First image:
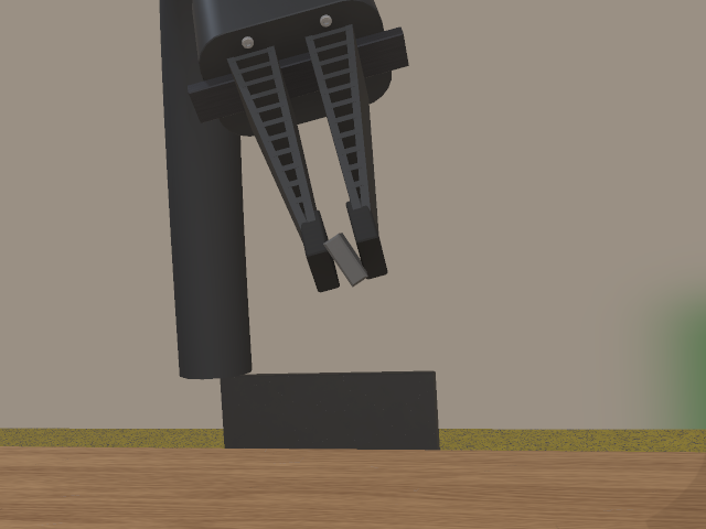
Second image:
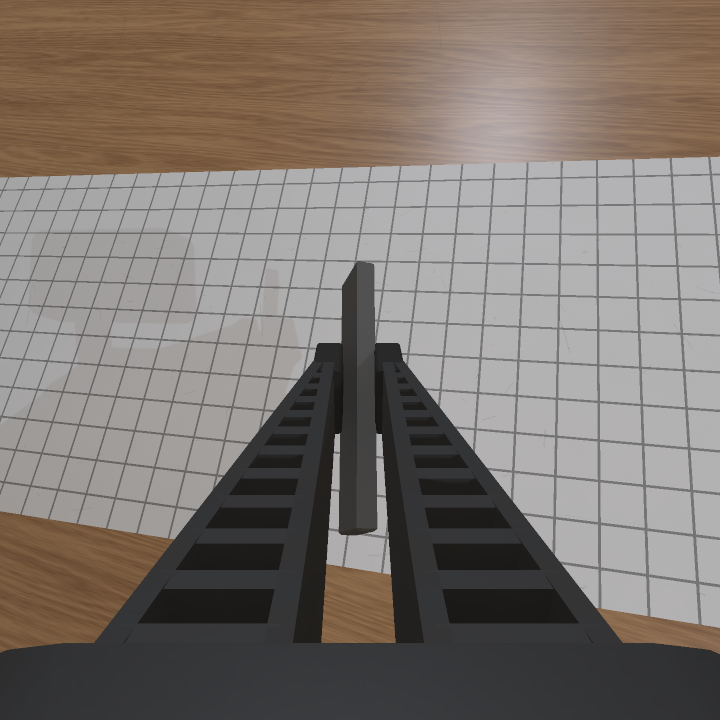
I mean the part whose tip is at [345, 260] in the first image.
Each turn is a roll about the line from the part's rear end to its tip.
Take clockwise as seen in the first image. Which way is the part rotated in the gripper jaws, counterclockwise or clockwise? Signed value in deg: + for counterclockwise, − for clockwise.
18.8

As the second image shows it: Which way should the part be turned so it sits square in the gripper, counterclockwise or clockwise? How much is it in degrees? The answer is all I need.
Counterclockwise, 18.8 degrees

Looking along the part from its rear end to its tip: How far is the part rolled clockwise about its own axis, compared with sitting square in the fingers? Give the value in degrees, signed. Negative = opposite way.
18.8

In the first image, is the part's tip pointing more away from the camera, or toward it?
Toward

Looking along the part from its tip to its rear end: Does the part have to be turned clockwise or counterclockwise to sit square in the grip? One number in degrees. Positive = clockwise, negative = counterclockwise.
18.8

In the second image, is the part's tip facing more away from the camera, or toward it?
Away
